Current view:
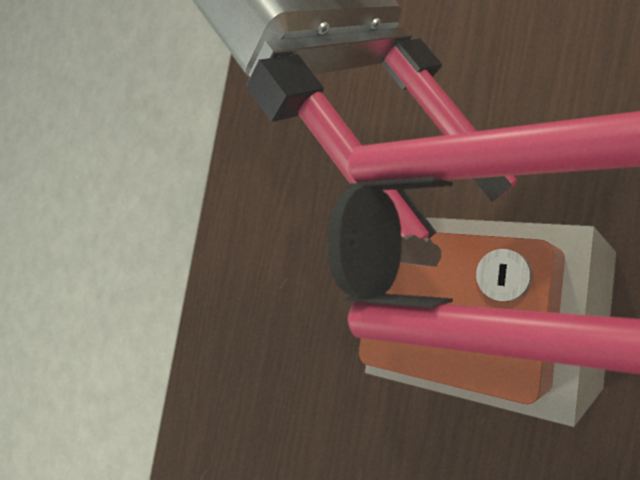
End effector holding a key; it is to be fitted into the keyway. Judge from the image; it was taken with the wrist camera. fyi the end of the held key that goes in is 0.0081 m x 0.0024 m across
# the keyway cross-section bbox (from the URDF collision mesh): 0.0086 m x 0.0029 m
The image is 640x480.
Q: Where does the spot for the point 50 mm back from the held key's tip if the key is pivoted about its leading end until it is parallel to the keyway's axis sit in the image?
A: x=352, y=233

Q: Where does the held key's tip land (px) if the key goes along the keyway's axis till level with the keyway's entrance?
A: x=490, y=266

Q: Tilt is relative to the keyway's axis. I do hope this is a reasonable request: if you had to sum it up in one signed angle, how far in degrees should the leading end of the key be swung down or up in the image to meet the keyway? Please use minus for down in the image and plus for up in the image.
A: -2°

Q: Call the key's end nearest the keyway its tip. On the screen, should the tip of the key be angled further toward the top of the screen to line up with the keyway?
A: No

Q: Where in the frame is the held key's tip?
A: x=437, y=253

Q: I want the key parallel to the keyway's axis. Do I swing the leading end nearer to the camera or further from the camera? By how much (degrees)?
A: further, 5°

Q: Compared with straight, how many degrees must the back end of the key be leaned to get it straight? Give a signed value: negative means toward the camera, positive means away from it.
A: -5°

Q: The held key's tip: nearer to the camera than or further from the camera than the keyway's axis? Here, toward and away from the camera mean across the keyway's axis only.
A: further

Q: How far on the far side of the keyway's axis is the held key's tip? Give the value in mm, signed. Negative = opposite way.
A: 5.0

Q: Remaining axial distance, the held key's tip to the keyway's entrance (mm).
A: Hard to tell from nearly end-on: about 45 to 67 mm. A look from the side would settle it.

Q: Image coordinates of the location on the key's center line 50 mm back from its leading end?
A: x=335, y=236

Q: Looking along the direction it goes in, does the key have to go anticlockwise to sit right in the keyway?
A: No

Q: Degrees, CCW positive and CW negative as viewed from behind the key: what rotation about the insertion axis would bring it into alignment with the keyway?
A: -4°

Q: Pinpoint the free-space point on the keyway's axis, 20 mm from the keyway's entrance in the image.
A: x=487, y=271

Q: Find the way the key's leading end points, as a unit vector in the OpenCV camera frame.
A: [0.63, 0.10, 0.77]

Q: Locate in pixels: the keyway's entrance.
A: x=502, y=274
